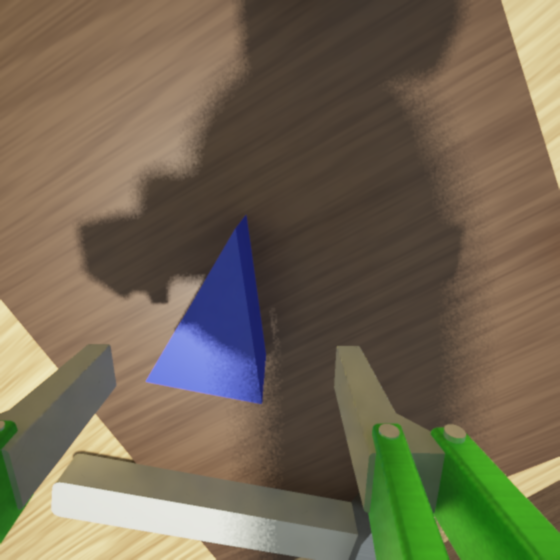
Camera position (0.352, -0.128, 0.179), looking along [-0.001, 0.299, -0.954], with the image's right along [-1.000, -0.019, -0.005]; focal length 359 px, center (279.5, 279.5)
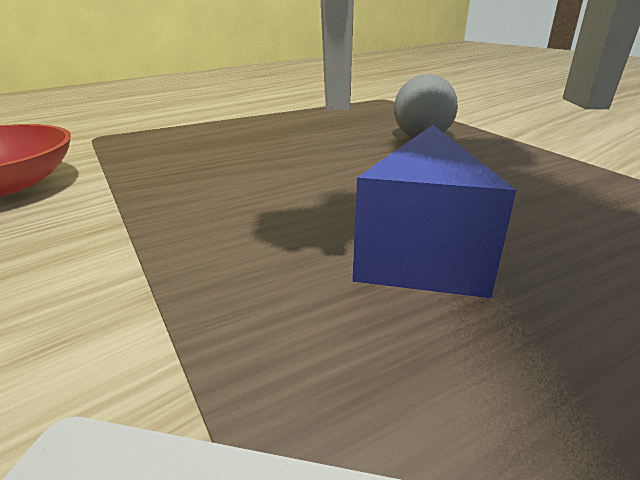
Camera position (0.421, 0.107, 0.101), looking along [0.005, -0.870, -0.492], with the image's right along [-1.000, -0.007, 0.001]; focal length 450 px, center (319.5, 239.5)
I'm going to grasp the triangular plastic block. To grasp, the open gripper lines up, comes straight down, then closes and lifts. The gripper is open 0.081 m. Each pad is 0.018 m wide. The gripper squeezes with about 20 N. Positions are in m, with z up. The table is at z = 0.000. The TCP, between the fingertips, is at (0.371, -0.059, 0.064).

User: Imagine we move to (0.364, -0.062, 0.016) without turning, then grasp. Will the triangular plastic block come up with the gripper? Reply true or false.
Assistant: true
